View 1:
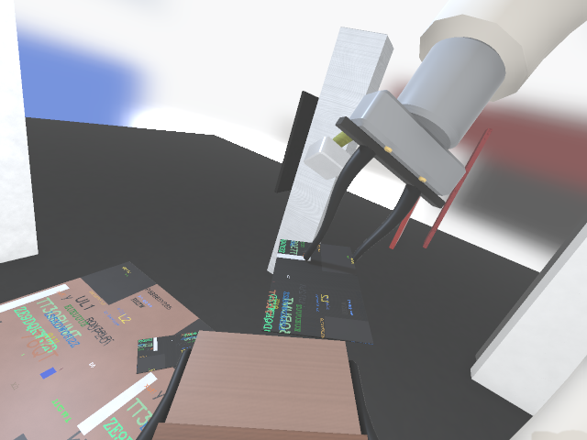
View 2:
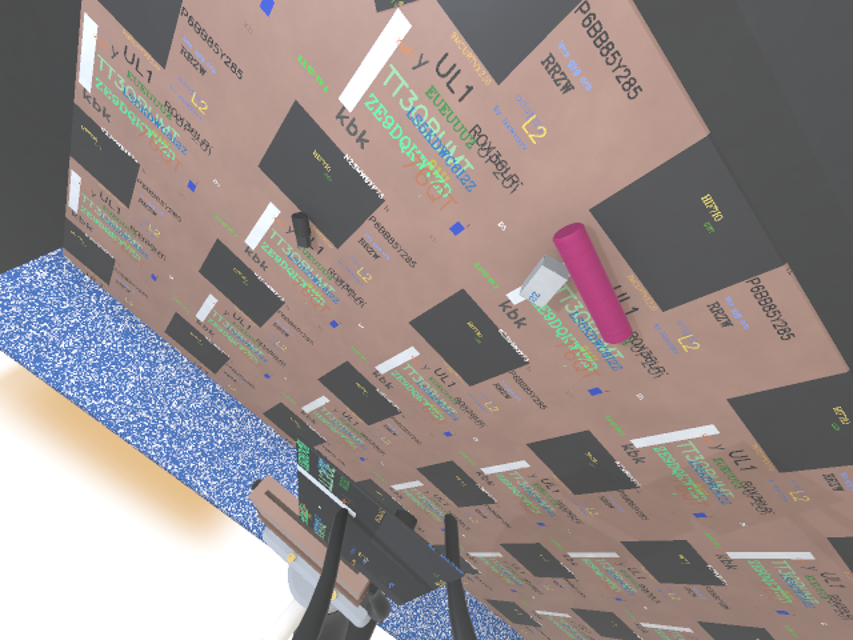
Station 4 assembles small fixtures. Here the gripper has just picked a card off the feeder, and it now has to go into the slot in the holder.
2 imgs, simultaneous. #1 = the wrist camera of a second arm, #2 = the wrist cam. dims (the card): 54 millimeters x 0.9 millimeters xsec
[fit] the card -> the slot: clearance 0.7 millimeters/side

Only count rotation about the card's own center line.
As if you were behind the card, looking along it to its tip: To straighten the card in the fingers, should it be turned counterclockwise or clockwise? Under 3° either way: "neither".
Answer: counterclockwise

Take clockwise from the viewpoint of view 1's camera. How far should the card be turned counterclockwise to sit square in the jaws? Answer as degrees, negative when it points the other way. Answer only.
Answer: -32

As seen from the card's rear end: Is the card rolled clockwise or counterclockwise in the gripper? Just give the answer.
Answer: clockwise

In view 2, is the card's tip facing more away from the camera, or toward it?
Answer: away
